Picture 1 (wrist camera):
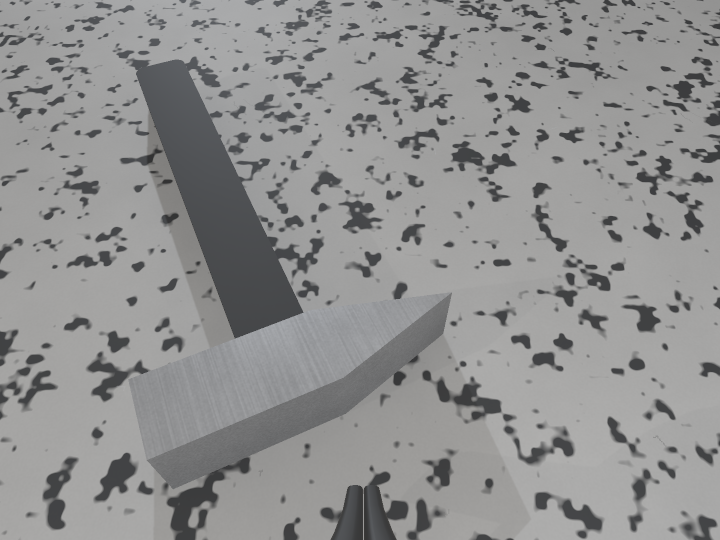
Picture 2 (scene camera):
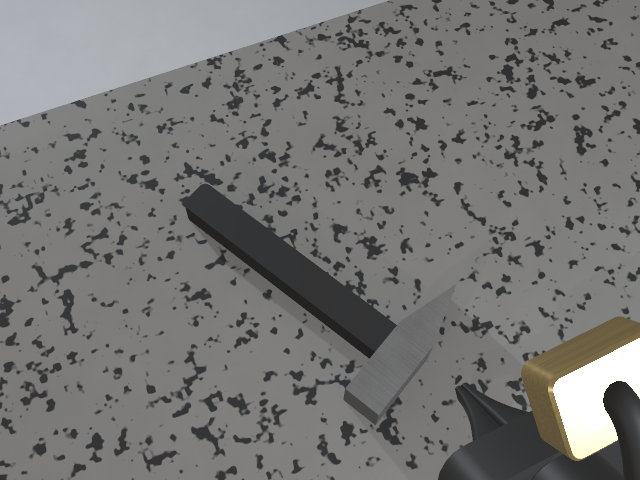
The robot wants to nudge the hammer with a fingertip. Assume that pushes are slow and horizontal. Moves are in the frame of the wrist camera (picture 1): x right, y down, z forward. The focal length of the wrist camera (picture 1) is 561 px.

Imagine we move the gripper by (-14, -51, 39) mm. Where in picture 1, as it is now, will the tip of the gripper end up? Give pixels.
(322, 304)

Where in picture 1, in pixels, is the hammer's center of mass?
(271, 357)

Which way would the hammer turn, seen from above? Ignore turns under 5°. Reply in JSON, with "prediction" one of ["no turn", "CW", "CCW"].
{"prediction": "CCW"}

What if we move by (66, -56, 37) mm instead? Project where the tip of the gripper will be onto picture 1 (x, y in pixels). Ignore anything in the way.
(554, 292)

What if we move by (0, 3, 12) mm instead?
(363, 494)
